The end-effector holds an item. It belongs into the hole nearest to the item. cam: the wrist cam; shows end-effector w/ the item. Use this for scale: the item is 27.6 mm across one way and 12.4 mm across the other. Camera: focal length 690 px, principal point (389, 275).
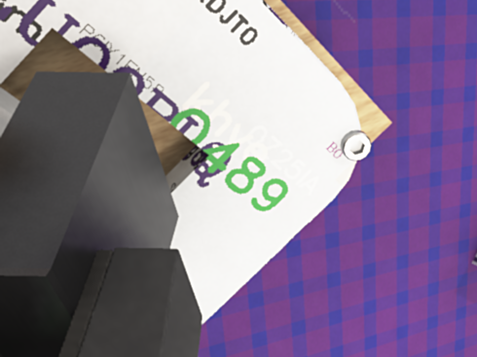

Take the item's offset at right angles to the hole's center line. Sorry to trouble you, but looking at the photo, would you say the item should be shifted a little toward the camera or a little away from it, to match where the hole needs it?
toward
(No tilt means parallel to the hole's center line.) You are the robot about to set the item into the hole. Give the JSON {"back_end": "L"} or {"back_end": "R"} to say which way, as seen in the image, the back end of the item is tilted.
{"back_end": "L"}
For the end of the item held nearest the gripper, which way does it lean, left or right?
left
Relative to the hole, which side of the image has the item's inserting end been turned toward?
Right
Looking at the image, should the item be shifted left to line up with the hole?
Yes
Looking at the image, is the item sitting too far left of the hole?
No
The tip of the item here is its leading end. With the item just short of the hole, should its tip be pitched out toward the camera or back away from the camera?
Back away from the camera
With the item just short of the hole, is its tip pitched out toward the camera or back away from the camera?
Out toward the camera
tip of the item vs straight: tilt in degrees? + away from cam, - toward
-19°
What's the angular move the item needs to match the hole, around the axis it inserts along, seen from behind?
36 degrees counterclockwise
